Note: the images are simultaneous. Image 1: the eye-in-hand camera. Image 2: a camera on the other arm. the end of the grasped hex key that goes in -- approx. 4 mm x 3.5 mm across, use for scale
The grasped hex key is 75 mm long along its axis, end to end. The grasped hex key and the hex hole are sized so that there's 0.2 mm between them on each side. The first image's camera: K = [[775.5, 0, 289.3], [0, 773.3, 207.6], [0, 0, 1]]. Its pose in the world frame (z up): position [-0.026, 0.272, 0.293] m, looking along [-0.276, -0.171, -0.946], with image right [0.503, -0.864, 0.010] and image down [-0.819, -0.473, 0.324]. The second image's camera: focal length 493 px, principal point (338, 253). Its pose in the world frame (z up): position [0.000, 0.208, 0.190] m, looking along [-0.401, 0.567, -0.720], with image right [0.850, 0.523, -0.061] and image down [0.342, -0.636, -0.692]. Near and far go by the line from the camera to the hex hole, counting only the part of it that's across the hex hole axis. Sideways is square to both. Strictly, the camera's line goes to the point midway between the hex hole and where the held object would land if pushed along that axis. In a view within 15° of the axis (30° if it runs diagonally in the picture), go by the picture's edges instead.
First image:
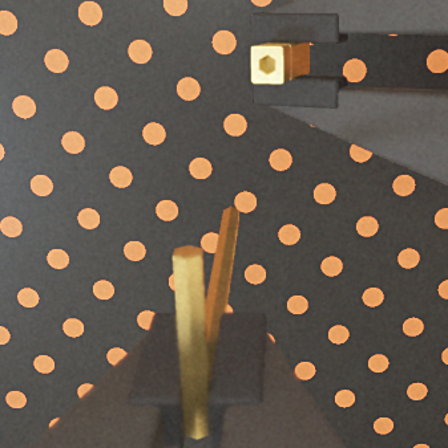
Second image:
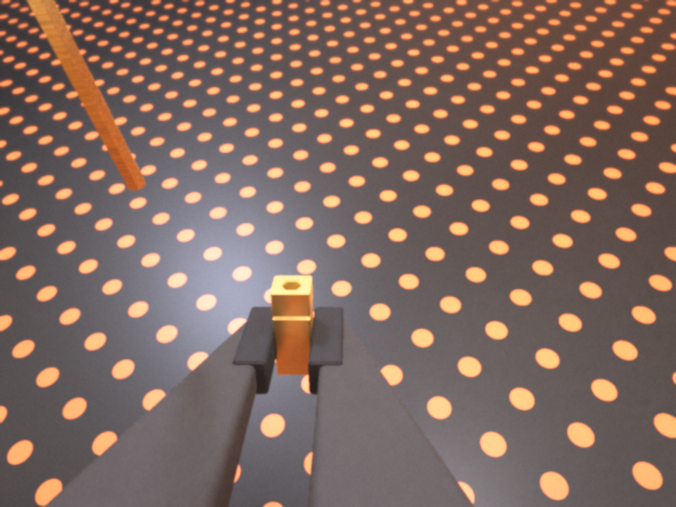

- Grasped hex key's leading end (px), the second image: (137, 185)
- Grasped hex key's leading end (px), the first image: (231, 214)
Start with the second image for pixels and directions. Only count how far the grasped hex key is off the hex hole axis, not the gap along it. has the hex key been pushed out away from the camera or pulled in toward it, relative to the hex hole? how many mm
pushed out away from the camera, 9.6 mm
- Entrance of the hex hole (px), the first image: (267, 64)
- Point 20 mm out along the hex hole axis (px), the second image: (286, 203)
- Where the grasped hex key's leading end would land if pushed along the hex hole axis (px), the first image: (266, 188)
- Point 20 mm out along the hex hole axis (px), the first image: (236, 73)
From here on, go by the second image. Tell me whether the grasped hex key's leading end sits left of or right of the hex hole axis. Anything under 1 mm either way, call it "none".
Left
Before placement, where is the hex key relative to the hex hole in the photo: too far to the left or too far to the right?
It's too far to the left.
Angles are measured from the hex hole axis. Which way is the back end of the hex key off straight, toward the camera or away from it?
Toward the camera, by 16°.
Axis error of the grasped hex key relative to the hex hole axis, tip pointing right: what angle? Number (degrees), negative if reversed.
11
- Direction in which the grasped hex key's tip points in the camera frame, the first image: [0.00, -0.38, 0.92]
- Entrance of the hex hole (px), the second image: (291, 284)
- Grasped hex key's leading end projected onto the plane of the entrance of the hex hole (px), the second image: (157, 282)
